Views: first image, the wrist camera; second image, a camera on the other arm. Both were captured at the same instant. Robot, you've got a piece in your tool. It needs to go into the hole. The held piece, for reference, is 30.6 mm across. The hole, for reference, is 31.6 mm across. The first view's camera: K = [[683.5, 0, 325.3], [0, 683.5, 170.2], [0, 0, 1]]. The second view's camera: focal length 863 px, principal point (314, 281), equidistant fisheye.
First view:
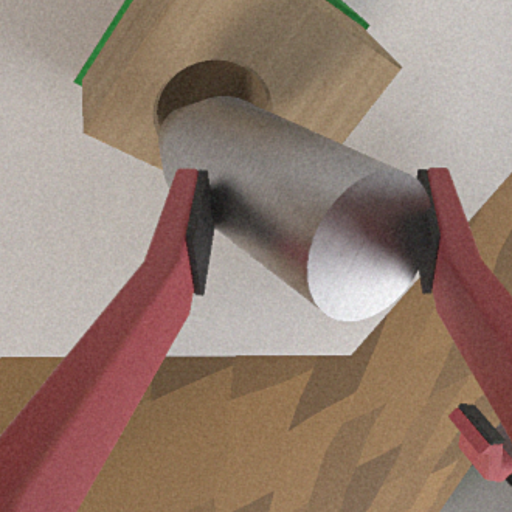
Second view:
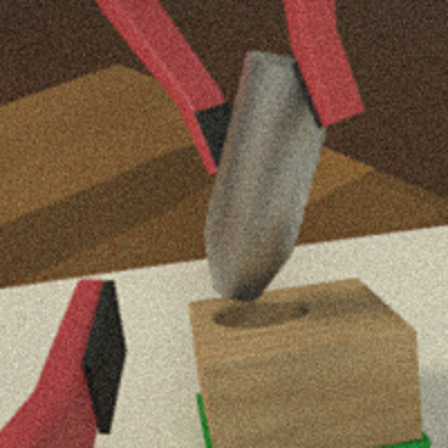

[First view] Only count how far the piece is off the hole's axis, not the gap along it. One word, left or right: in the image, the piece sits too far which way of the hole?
left

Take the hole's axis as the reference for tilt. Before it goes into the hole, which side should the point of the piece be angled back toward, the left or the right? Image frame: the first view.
It should be angled back toward the right.

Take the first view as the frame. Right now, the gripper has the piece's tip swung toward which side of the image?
Left

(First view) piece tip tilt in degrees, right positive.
-20.8

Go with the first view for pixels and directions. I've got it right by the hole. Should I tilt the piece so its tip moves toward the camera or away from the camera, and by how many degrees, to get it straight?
Tip toward the camera, 4.7°

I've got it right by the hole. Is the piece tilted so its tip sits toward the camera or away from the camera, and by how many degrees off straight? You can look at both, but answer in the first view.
Tip away from the camera, 4.7°
